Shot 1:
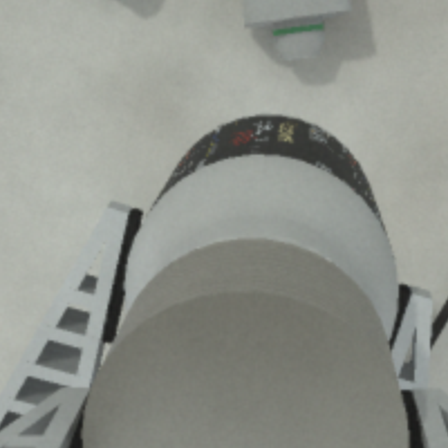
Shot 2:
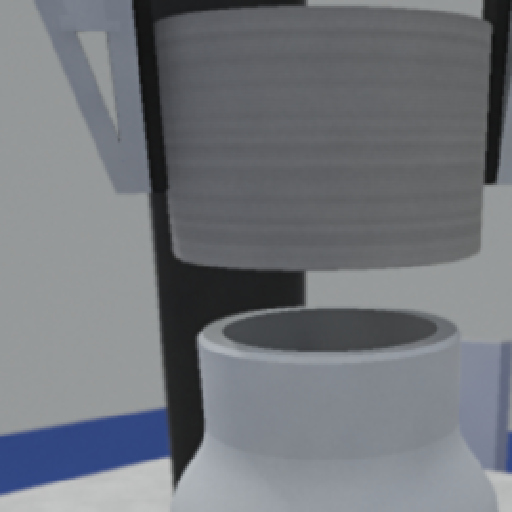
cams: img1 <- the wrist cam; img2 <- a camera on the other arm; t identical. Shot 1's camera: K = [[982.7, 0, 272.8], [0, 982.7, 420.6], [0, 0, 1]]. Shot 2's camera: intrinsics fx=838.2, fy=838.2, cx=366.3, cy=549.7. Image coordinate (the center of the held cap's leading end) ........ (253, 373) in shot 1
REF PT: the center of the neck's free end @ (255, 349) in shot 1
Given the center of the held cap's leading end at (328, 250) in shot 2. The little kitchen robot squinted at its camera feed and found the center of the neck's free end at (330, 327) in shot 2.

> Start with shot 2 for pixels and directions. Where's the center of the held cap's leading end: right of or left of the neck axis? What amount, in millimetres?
0.0 mm
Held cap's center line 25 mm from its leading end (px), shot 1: (246, 437)
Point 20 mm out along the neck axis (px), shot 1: (251, 392)
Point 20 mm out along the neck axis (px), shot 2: (326, 191)
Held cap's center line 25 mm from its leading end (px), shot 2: (323, 62)
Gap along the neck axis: 11.6 mm
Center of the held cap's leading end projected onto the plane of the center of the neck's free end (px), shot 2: (330, 327)
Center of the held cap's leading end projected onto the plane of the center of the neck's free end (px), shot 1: (255, 349)
